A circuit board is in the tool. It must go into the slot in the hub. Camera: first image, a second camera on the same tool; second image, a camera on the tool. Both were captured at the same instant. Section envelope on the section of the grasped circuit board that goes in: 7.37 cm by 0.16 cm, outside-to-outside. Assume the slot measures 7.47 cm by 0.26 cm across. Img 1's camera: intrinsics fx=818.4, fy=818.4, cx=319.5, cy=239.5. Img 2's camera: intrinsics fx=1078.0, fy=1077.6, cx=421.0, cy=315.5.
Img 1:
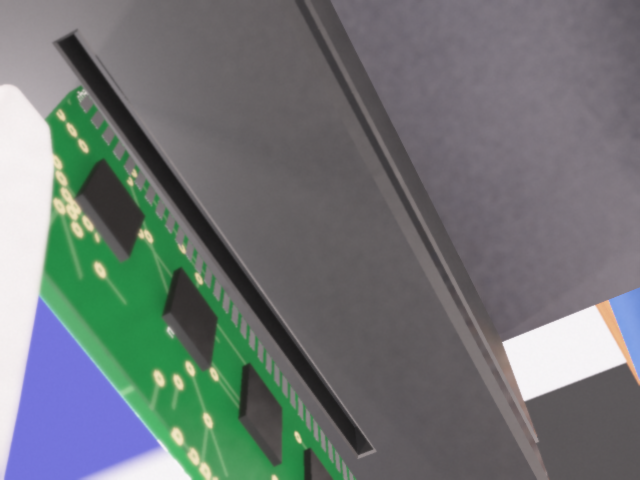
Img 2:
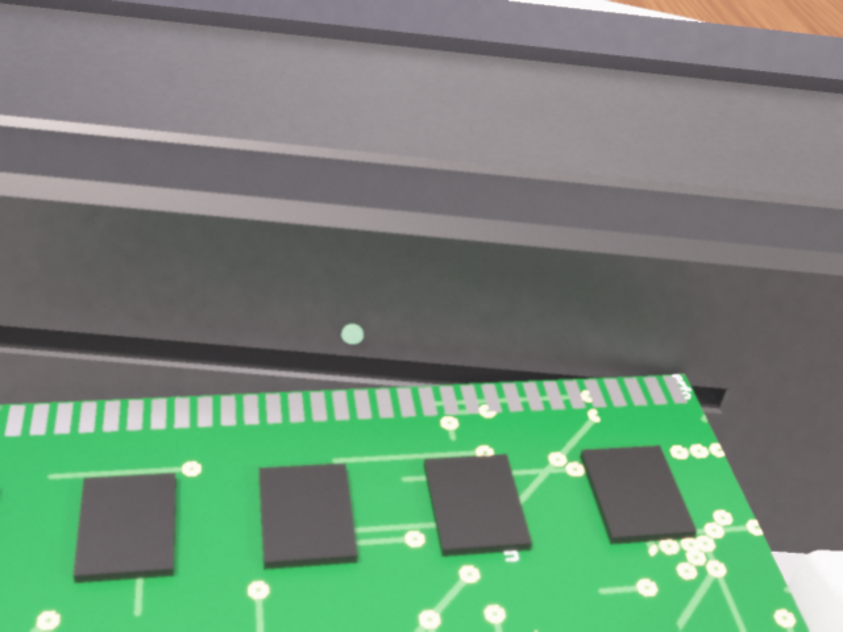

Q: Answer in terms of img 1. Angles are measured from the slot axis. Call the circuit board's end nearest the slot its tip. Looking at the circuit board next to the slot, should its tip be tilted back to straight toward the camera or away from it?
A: Its tip should be tilted back toward the camera.
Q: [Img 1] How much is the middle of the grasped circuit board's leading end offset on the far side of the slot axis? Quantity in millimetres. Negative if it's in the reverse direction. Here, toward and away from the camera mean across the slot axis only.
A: +4
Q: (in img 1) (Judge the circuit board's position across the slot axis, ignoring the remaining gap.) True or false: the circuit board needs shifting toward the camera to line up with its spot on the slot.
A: True
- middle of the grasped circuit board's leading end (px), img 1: [251, 339]
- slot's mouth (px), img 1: [244, 285]
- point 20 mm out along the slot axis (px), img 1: [242, 399]
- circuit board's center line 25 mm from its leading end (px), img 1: [243, 476]
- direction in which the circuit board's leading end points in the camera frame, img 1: [-0.04, -0.43, 0.90]
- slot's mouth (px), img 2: [349, 368]
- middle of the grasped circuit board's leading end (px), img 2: [303, 396]
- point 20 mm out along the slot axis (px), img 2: [336, 524]
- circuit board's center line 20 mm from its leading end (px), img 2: [321, 576]
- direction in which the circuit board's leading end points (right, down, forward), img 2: [-0.15, -0.65, 0.75]
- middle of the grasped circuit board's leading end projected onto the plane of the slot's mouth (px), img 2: [308, 356]
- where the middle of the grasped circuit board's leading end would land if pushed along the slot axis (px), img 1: [252, 309]
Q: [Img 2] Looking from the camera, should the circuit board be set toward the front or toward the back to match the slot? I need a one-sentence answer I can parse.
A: It should be set toward the back.
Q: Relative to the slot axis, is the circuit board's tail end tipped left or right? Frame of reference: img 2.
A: right
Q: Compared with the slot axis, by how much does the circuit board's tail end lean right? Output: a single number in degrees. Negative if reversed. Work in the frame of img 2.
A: +9.0
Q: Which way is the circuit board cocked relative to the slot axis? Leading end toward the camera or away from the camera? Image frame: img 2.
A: toward
